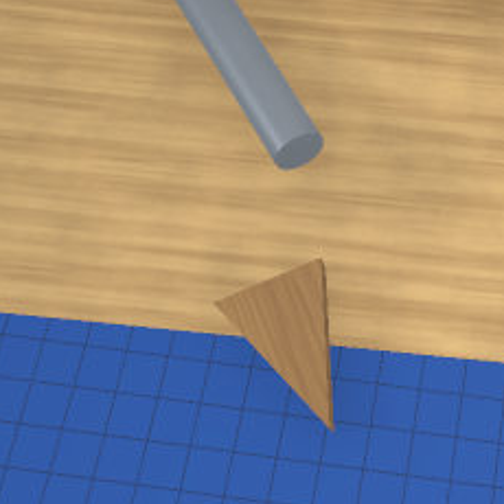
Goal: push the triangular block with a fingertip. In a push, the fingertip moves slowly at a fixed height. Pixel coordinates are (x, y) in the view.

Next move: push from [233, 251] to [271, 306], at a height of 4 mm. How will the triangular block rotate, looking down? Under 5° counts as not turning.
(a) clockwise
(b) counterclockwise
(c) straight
c

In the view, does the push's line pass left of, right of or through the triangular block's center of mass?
Through it

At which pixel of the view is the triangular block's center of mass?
[290, 331]

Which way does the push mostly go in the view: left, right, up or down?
down
